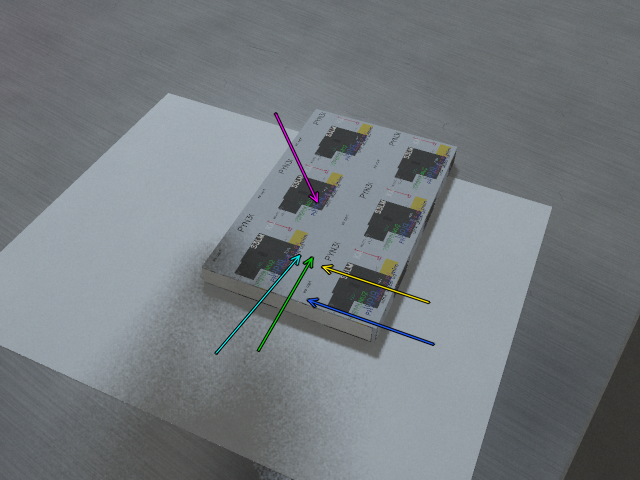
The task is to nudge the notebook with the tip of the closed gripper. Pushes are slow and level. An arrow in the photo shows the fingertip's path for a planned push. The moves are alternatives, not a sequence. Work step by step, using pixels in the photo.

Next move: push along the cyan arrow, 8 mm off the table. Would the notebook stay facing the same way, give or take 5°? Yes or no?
Center of mass: (340, 209)
Path: (216, 353) to (299, 255)
The line of the push goes through the center of mass.
That leaves almost no lever to turn it.
Answer: Yes

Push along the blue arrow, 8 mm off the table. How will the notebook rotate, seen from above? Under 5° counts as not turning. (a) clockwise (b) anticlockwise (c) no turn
Center of mass: (340, 209)
Path: (433, 344) to (308, 300)
Looking along the push, its line passes 68 mm left of the center of mass.
Pushing on the left turns it clockwise.
Answer: a
